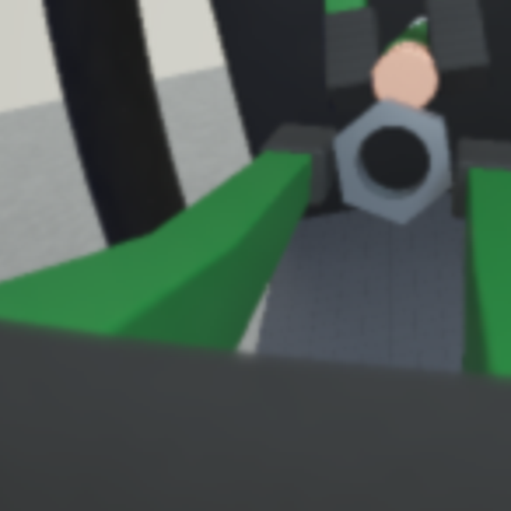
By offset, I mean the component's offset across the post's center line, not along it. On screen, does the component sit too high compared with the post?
No

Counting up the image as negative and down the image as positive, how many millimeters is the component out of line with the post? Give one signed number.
+11.1 mm

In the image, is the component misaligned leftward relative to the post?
Yes

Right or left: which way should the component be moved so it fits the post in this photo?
right

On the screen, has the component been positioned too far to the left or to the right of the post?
It has been positioned too far to the left.
